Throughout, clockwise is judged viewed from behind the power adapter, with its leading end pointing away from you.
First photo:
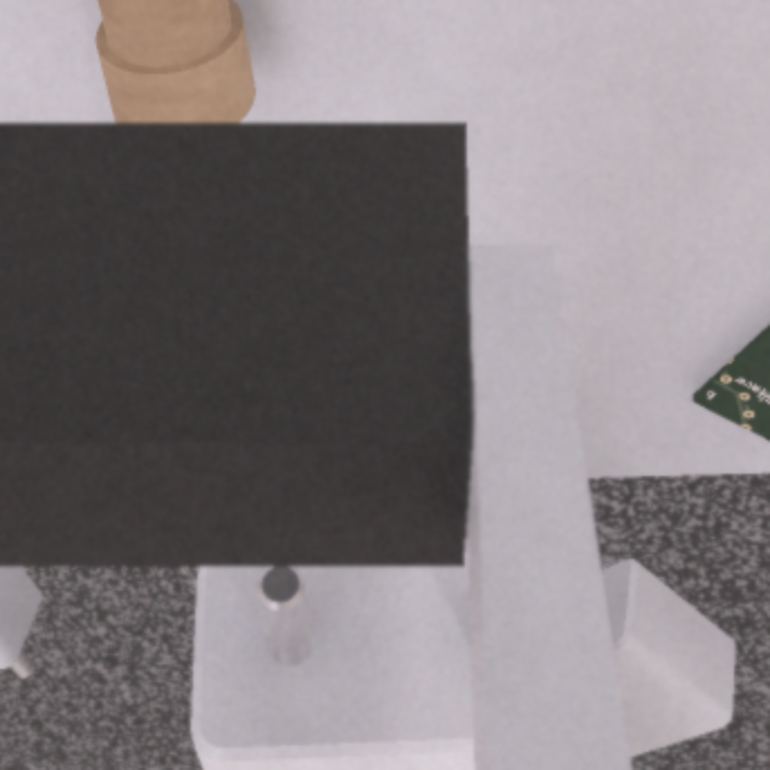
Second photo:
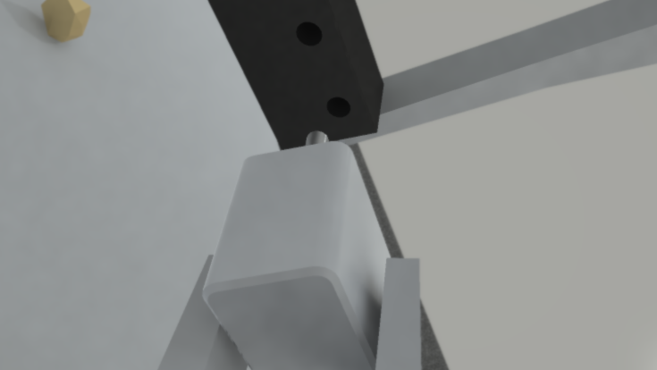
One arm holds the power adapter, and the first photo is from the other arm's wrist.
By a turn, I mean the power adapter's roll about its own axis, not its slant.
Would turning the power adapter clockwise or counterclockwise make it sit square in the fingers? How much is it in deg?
Clockwise, 12°

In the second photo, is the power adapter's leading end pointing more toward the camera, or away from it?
Away

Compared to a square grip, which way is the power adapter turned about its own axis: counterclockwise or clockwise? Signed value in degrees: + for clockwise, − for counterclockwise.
-12
